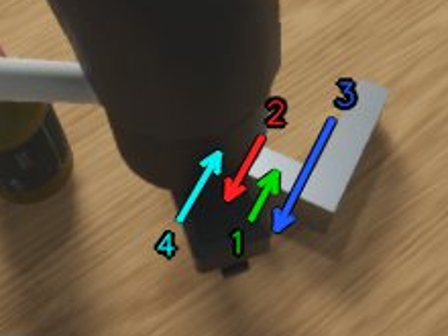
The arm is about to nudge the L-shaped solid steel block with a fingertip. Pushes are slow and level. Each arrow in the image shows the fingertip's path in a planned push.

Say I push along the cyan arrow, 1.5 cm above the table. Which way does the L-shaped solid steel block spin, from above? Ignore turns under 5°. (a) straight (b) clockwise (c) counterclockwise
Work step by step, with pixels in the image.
The push goes from (179, 219) to (218, 153).
In the image, it goes mostly up.
The center of mass is at (308, 163).
The push's line passes left of the center of mass.
Pushing up, left of the center of mass, turns it clockwise.
Answer: b
